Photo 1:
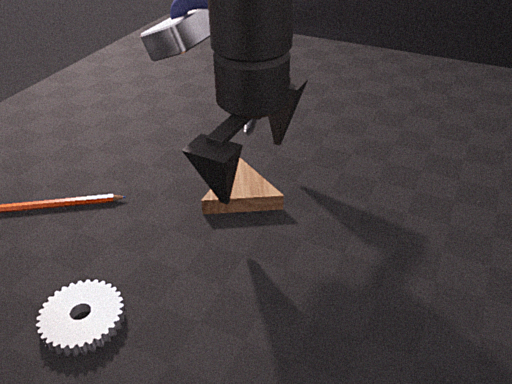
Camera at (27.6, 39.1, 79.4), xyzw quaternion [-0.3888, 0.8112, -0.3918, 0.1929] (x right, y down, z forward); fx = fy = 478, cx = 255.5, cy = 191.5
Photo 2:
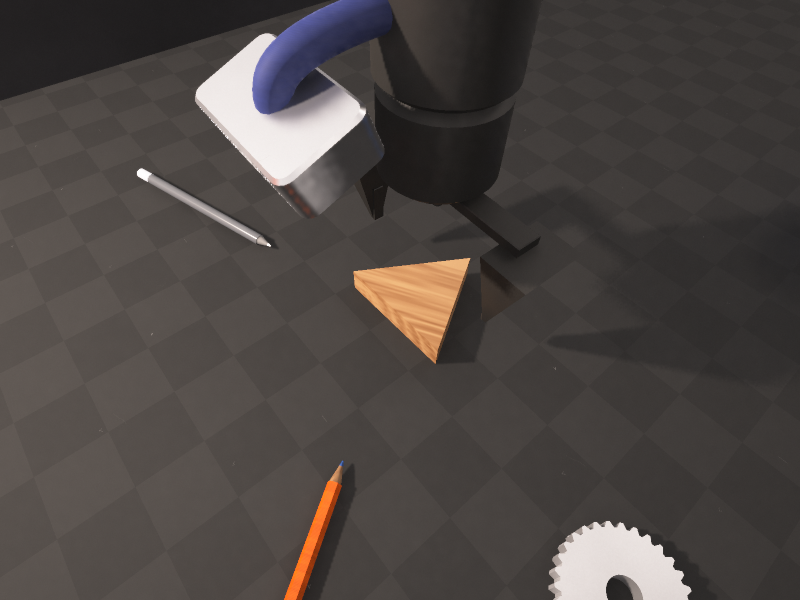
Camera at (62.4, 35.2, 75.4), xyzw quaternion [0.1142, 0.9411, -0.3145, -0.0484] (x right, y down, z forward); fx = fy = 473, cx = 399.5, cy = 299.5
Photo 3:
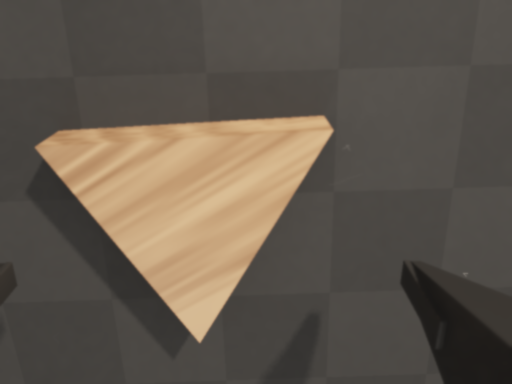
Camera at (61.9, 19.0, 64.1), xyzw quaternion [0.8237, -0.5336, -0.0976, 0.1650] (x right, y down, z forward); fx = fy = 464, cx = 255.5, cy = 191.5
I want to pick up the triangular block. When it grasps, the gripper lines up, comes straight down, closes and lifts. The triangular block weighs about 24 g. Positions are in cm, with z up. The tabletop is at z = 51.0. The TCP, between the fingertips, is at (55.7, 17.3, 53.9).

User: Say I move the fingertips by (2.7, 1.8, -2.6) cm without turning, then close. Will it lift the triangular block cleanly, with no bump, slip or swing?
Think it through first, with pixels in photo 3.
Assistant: Open fingertips: (16, 126) and (367, 125)
Their height above the table: 0.3 cm
Way in: clear.
The fingers overlap it by 1.3 cm from their tips.
Width at the pads: 7.5 cm
Once gripped, the pads press on it head-on.
Weight: about 24 g
Center of mass: (193, 203), 2.1 cm horizontally from the middle of where it's gripped
The pads can hold that.
Answer: Yes
